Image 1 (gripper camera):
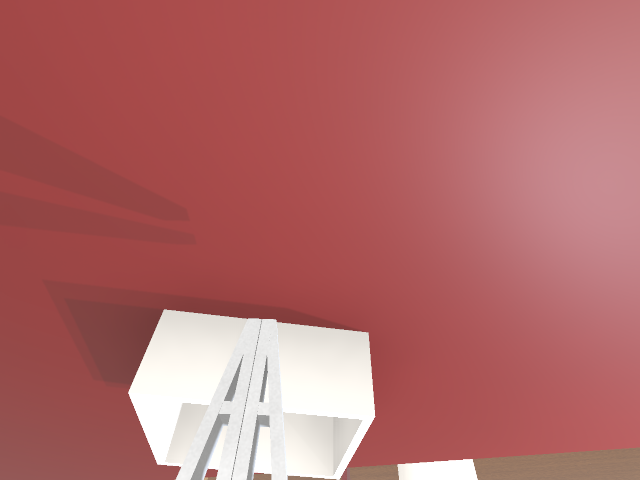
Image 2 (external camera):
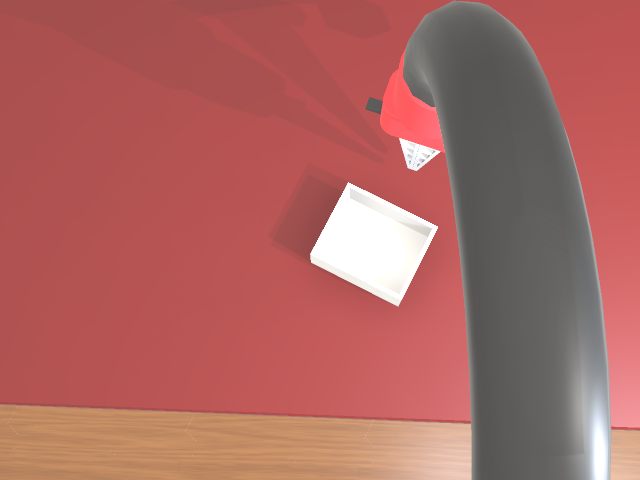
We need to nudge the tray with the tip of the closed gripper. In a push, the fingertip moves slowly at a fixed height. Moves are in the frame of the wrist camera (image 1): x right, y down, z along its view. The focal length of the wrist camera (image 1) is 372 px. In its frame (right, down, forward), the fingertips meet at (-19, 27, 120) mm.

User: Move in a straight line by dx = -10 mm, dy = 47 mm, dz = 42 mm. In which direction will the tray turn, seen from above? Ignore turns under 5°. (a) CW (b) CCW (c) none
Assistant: c

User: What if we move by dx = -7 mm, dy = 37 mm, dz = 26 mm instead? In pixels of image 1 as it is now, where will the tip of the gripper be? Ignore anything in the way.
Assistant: (256, 402)

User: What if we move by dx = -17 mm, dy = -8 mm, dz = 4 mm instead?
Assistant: (215, 297)
